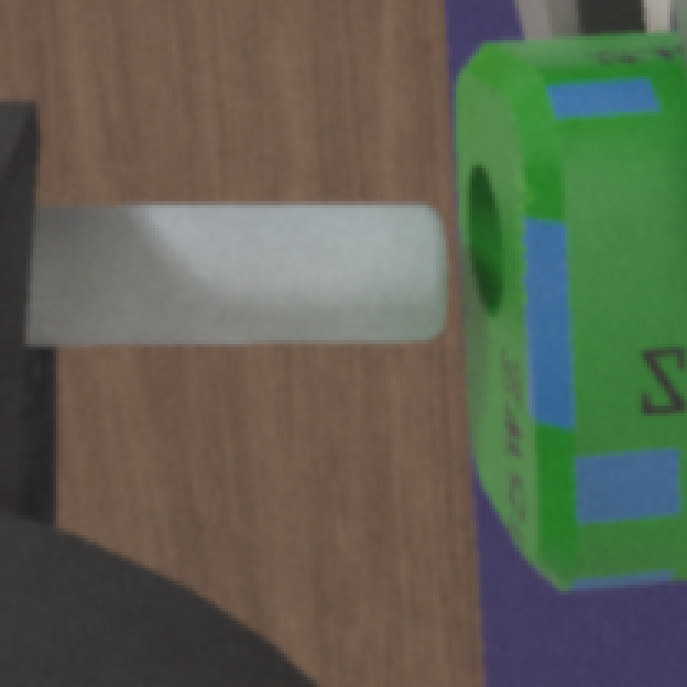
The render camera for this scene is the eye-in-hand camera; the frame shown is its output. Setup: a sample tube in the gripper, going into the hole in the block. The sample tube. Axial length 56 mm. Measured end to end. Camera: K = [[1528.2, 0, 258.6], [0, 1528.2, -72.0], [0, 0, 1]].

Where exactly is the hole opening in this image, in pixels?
x=484, y=240
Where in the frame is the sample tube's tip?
x=435, y=271
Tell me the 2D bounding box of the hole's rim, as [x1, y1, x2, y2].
[466, 164, 504, 317]
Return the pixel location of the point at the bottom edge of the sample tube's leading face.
x=437, y=333
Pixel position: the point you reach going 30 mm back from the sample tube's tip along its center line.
x=99, y=274
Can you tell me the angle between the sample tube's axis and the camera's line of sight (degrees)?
80°
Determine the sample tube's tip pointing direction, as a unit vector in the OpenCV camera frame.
[1.00, 0.01, 0.07]
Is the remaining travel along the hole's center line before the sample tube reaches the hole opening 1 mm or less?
No
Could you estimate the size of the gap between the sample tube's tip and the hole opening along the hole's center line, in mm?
4 mm
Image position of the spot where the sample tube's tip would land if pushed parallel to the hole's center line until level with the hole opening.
x=475, y=268
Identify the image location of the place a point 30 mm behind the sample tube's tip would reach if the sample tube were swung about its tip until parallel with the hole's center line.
x=100, y=298
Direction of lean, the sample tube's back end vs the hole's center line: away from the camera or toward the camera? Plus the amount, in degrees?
0°
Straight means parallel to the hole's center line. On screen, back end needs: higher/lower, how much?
Lower, 4°
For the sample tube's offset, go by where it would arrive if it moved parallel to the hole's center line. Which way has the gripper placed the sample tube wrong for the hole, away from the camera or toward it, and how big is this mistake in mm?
Away from the camera, 5 mm.
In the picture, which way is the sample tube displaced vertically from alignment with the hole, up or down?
Down
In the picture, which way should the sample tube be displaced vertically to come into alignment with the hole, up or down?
Up
